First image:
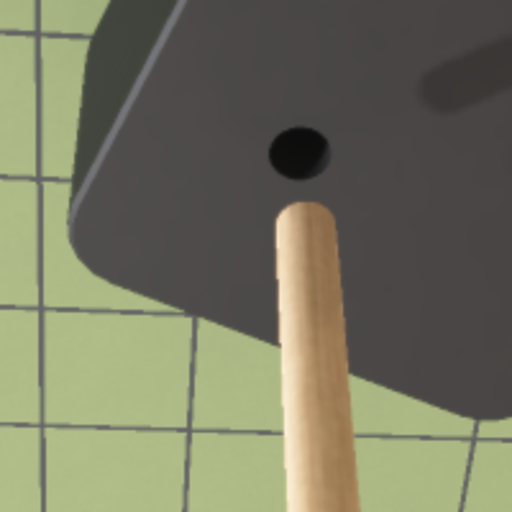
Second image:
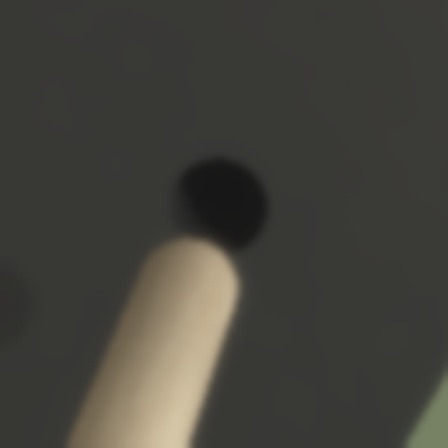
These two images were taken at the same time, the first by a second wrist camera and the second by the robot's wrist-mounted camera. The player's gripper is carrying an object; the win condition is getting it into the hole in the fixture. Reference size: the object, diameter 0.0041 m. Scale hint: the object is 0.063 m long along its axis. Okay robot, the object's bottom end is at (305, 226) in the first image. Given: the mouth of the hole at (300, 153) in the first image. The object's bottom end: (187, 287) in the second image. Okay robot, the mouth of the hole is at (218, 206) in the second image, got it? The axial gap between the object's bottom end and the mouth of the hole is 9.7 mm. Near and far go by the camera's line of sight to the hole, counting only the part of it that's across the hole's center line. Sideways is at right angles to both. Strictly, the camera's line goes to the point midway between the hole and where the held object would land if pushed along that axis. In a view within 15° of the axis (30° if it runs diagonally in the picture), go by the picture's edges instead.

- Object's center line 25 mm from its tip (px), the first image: (321, 466)
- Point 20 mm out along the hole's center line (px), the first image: (312, 317)
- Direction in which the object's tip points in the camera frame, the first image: [-0.07, -0.61, 0.79]
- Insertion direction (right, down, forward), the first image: [-0.08, -0.61, 0.79]
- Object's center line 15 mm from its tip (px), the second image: (132, 434)
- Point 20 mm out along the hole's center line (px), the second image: (150, 380)
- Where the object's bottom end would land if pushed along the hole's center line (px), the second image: (218, 209)
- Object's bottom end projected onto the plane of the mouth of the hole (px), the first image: (300, 152)

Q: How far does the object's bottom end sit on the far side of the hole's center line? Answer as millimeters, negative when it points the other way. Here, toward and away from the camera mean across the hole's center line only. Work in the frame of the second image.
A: 0.1
